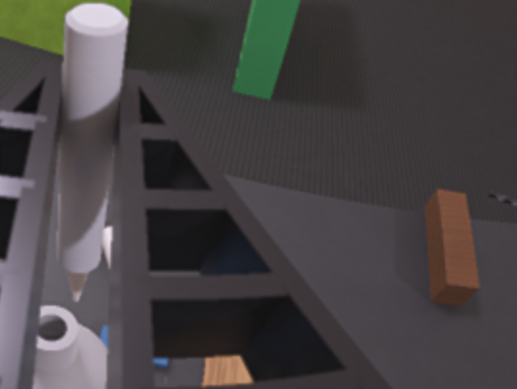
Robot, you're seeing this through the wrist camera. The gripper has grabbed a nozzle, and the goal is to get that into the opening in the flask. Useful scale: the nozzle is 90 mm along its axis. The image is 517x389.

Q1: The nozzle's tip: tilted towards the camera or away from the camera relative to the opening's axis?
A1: Towards
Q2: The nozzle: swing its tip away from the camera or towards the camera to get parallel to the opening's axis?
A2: Away
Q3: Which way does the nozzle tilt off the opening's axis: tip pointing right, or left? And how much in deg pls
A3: 0 deg
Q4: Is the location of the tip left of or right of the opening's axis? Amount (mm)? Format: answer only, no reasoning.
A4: Right, 6.9 mm
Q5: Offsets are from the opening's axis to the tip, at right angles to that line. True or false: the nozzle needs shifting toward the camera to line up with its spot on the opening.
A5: False
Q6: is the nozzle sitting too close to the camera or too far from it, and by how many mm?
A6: too close to the camera, 1.1 mm
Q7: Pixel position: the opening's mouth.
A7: (51, 327)
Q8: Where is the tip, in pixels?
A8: (75, 299)
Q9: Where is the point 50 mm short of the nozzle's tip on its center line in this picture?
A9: (84, 179)
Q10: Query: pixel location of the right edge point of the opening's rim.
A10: (67, 328)
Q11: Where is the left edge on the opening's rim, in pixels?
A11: (34, 326)
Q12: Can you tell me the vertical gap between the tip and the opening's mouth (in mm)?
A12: 23.6 mm
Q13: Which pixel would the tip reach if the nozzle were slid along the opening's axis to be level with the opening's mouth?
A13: (73, 331)
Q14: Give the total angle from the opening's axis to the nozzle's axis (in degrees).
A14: 4 deg
